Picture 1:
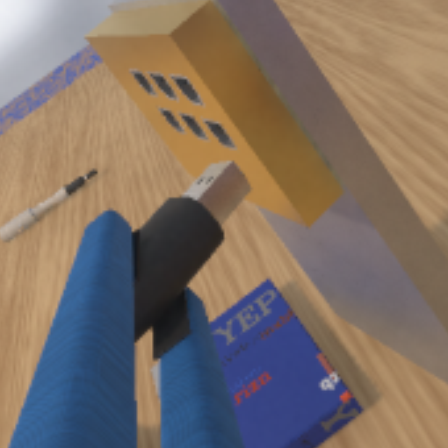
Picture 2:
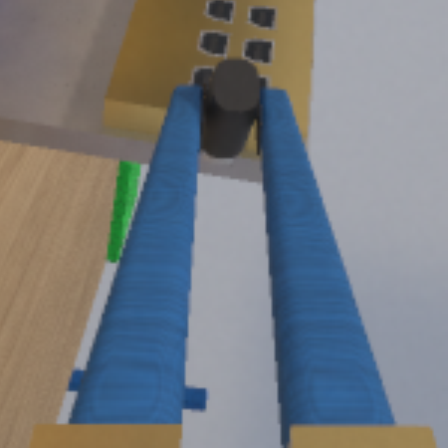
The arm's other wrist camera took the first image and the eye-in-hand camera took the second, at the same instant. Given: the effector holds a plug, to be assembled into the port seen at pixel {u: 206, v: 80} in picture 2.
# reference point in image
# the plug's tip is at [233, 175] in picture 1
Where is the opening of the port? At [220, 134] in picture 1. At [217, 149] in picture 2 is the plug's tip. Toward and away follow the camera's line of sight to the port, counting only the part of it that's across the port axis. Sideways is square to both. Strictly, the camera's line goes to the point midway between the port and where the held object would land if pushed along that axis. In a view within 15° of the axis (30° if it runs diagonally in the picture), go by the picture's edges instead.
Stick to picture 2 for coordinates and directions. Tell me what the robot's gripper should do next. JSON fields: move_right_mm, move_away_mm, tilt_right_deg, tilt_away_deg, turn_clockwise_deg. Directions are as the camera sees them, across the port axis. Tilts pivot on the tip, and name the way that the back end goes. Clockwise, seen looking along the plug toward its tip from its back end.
{"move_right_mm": -6.2, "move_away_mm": 32.3, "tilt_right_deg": -2, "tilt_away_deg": 13, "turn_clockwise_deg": 8}
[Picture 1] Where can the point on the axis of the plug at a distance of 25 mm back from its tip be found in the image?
[152, 268]
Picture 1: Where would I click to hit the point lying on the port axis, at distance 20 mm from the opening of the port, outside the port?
[162, 187]
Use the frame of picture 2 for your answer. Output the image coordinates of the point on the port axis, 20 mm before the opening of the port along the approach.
[214, 35]
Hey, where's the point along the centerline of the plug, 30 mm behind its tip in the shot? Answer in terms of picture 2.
[231, 100]
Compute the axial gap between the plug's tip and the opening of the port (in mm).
13.0 mm
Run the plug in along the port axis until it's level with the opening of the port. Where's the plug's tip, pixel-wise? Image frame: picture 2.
[211, 177]
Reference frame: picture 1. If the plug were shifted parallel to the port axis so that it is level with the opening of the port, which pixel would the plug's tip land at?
[277, 132]
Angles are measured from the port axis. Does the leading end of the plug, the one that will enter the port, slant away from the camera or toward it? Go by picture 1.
away
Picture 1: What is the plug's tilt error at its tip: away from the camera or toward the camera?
The tip is off by 13° away from the camera.
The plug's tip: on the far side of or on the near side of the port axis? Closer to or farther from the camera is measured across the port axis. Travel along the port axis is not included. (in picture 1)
Near side
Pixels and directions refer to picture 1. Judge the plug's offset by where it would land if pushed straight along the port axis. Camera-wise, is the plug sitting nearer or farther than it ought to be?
nearer
